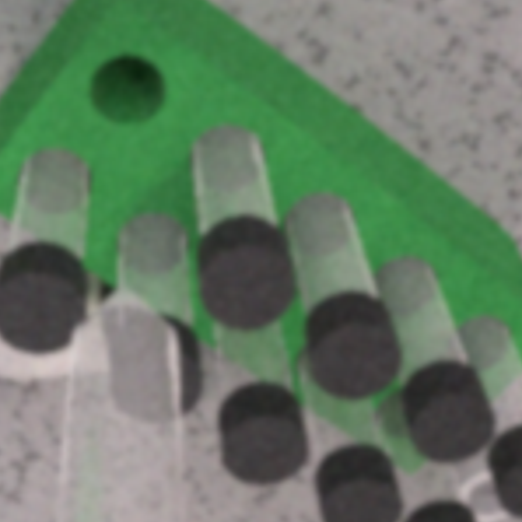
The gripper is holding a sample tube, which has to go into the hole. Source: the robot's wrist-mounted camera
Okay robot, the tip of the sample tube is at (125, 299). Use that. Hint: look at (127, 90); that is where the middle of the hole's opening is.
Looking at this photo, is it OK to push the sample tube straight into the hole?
Yes. It's lined up and straight, so guide it straight in.
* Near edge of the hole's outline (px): (128, 54)
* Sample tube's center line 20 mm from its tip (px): (123, 378)
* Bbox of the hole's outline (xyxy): [89, 54, 166, 125]
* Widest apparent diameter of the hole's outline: 77 px
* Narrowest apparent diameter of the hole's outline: 70 px
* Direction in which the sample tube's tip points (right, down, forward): [0.01, -0.61, 0.80]
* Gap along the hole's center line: 82.9 mm
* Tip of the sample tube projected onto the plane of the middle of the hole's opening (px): (128, 89)
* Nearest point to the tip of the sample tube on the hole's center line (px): (125, 300)
